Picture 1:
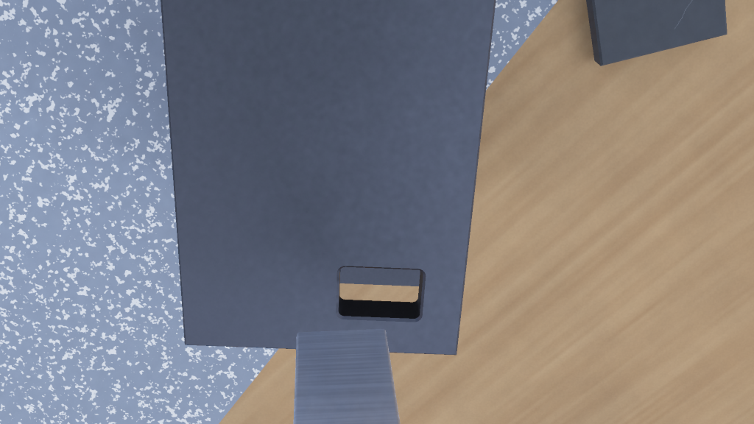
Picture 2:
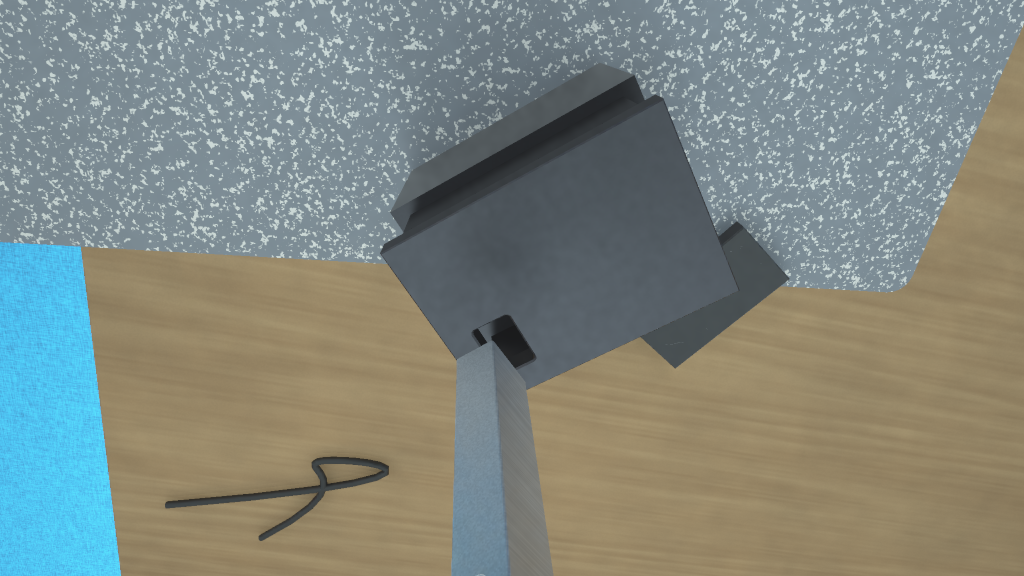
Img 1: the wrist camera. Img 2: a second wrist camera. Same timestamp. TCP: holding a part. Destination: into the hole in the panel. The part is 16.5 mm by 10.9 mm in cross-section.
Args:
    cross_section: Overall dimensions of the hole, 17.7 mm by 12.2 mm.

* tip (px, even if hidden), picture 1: (341, 353)
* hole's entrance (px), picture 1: (380, 294)
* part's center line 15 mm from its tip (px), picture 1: (344, 405)
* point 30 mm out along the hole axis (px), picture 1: (382, 380)
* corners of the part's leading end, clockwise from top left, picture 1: (299, 333), (382, 329), (382, 373), (301, 376)
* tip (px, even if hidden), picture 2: (491, 370)
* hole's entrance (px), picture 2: (504, 346)
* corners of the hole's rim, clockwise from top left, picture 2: (471, 332), (507, 314), (536, 359), (500, 375)
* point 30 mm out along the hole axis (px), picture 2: (507, 410)
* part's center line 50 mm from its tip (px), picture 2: (502, 546)
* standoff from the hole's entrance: 21.7 mm
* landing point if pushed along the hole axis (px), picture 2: (491, 327)
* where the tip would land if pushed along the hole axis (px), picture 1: (345, 294)
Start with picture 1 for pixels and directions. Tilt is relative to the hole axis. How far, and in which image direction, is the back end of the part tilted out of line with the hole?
4° to the right
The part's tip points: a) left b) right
a
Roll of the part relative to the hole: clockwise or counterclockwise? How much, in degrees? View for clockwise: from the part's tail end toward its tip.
counterclockwise, 3°
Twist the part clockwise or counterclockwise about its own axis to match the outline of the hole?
clockwise
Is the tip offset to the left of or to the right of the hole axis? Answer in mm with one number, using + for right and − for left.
-7.5
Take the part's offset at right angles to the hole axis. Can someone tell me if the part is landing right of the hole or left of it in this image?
It's landing left of it.
